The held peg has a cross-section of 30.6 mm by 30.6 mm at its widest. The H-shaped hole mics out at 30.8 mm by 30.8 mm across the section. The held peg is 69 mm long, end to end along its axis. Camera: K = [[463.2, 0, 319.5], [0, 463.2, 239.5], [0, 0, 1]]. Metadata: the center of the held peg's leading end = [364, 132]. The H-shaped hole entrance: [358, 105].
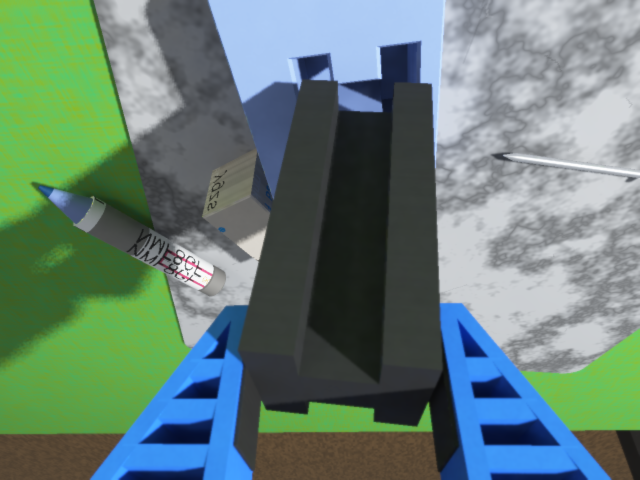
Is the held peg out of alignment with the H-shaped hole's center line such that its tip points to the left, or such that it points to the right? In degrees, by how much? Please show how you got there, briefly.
Tip at [364, 132]
50 mm back along its center line: [348, 299]
If it were straight, that would be at [375, 296]
The difference has a component of 27.6 px to the left
At about 5.1 px/mm, that's 27.6 / 5.1 = 5.4 mm
Its rear end leans asin(5.4 / 50) = 6° that way, so its tip points to the right
Final answer: 6 deg right
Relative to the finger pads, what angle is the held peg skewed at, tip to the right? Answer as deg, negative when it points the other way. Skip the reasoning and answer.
6
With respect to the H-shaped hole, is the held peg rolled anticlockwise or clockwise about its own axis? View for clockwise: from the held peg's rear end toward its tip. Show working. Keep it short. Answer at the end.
Across its tip, its midline runs from [306, 129] to [423, 134]
Matched to the H-shaped hole, that would run from [307, 134] to [423, 129]
So it's rolled about 6° clockwise
Final answer: Clockwise
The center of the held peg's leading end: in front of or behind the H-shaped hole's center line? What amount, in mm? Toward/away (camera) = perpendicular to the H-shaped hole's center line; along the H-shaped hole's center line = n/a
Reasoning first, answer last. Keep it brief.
Tip at [364, 132], H-shaped hole at [358, 105]
Gap along the axis ≈ 8.6 mm
Pushed straight in, it lands at [362, 111]
Its miss has a component of 6.3 px away from the viewer
Scale that way ≈ 3.08 px/mm
Offset = 6.3 / 3.08 = 2.0 mm
Final answer: 2.0 mm behind
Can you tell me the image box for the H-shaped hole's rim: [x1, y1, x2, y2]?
[294, 47, 417, 153]
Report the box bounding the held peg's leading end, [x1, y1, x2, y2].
[302, 79, 431, 175]
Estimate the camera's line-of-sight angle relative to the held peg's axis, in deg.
41
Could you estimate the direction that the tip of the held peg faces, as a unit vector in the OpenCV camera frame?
[0.12, -0.80, 0.58]
